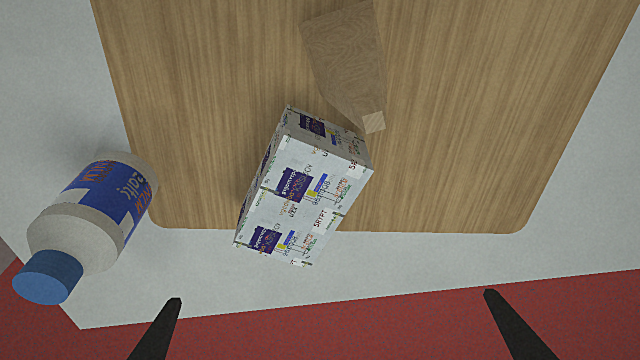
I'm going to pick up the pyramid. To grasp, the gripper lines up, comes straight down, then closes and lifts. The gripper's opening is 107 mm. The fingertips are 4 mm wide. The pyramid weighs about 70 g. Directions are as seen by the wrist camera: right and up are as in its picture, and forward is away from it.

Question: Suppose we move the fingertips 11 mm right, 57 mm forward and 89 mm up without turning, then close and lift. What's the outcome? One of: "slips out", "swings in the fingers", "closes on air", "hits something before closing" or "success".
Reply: success

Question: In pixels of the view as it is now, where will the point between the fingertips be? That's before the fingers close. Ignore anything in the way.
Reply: [351, 85]

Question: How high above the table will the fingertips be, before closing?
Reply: 69 mm
